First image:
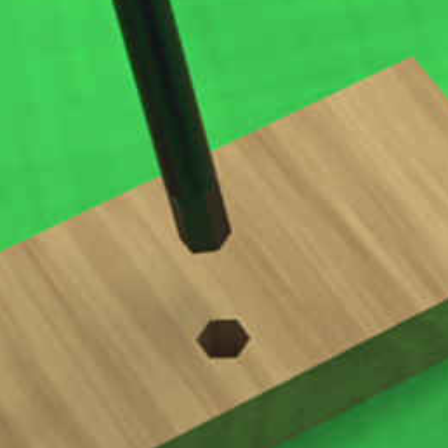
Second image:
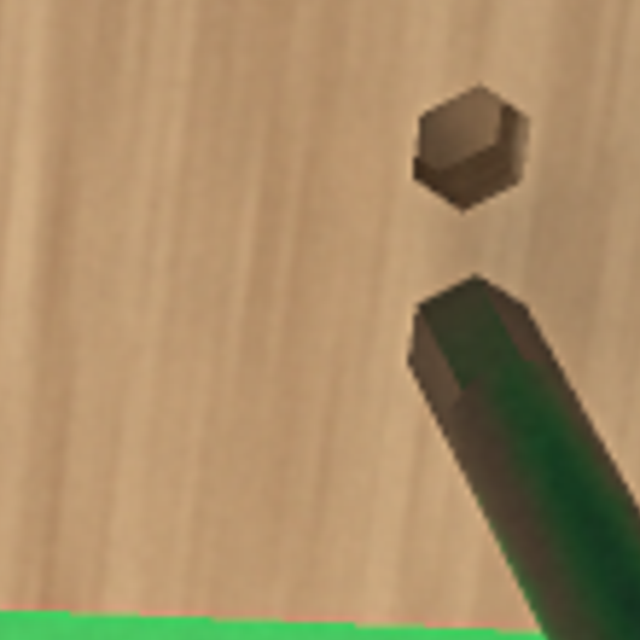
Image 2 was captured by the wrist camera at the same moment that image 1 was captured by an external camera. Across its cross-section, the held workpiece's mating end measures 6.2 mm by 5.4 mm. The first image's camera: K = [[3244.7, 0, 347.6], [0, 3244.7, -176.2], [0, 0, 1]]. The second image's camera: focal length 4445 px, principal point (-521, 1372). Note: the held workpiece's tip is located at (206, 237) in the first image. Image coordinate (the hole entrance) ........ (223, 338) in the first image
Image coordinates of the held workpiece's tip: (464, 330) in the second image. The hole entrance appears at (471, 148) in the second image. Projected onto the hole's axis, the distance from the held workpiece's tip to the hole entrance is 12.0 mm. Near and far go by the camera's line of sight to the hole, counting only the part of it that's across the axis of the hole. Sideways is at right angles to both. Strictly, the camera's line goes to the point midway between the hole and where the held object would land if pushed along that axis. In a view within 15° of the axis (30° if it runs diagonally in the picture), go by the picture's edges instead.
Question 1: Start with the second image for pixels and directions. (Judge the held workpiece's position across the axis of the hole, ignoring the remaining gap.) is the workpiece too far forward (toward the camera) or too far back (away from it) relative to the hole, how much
too far back, 3.6 mm

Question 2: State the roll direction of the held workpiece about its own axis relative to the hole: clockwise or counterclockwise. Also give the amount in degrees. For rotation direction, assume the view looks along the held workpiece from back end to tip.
1 degree counterclockwise

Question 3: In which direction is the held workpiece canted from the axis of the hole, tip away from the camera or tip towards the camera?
towards

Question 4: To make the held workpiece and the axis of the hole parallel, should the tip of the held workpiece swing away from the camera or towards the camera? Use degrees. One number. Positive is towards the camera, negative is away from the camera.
-9
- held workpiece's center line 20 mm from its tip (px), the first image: (173, 119)
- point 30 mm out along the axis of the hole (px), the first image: (211, 177)
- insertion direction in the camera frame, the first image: [0.02, 0.71, 0.70]
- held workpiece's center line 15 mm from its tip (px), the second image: (538, 470)
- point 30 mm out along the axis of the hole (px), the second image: (584, 329)
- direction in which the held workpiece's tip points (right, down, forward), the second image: [-0.06, -0.62, 0.78]
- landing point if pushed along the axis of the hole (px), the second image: (424, 258)
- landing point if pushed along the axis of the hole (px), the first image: (211, 300)

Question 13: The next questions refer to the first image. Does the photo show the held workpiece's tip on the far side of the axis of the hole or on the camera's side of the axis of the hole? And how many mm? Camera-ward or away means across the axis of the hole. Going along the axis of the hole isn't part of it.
5.8 mm to the far side

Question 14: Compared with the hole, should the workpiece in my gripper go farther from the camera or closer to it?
It should go closer to the camera.
